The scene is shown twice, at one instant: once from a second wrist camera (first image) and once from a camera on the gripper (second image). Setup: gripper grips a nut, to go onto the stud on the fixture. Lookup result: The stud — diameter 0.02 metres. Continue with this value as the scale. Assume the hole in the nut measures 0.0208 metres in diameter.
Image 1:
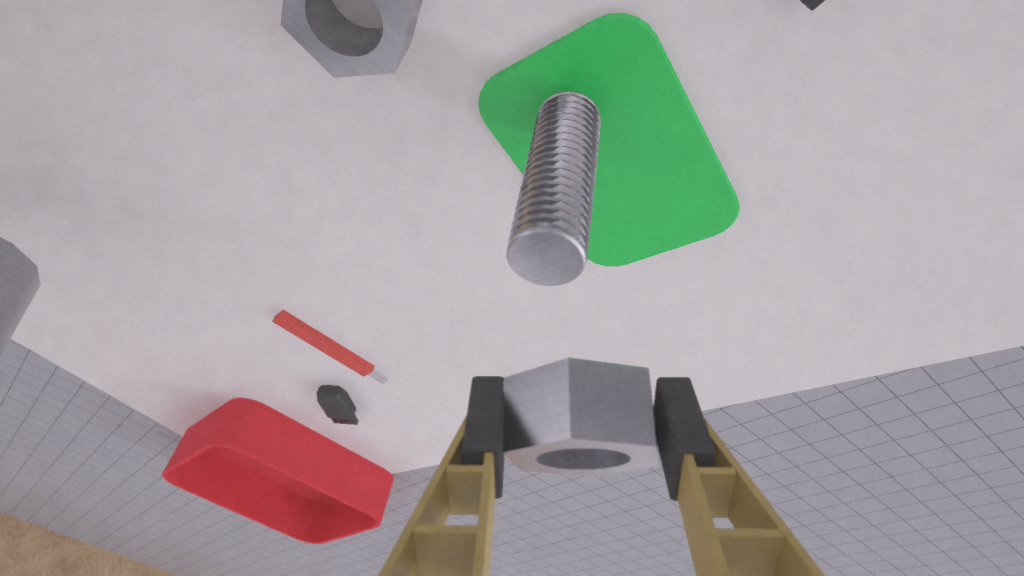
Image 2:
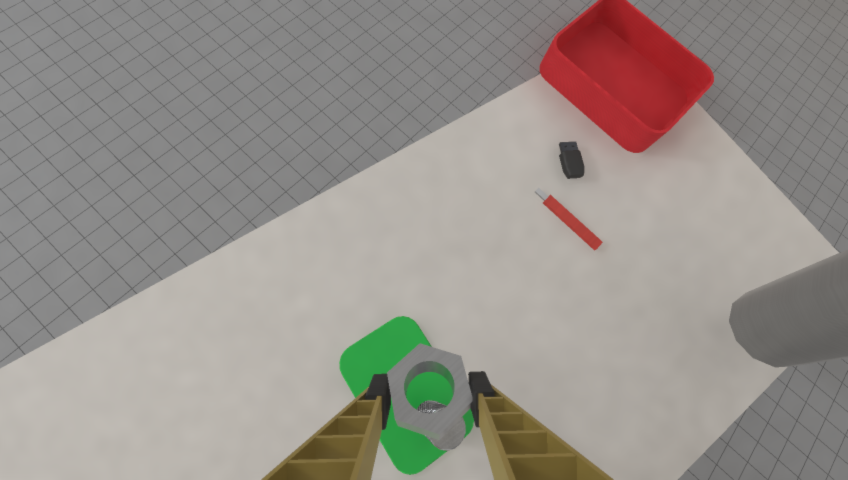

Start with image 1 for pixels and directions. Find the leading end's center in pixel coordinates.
(580, 385)
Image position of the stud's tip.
(545, 260)
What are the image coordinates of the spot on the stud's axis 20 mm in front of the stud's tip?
(535, 324)
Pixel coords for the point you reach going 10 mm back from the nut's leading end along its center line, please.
(581, 428)
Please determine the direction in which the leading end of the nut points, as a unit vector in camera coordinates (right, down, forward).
[0.02, -0.88, 0.47]
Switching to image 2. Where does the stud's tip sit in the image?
(446, 428)
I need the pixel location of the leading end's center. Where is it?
(429, 395)
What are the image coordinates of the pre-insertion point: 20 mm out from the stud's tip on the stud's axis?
(454, 434)
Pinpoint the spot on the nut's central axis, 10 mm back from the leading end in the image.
(429, 390)
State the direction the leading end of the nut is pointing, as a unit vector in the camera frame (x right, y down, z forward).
[0.02, 0.54, 0.84]
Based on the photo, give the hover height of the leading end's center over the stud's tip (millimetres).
23.4
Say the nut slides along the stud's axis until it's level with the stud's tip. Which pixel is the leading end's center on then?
(423, 393)
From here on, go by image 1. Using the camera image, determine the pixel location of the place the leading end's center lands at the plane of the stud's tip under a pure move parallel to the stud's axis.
(587, 309)
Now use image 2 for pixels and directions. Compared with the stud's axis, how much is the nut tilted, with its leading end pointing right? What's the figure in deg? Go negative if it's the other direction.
7
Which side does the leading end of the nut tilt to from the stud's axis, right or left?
right
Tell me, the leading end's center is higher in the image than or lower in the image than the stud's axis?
higher
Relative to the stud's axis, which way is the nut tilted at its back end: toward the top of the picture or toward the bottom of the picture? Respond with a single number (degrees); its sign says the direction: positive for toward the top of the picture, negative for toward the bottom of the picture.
15
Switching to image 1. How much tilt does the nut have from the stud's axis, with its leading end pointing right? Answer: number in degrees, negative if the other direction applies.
-8
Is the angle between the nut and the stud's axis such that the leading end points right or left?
left
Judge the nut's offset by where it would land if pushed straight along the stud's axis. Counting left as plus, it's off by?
-11.8 mm
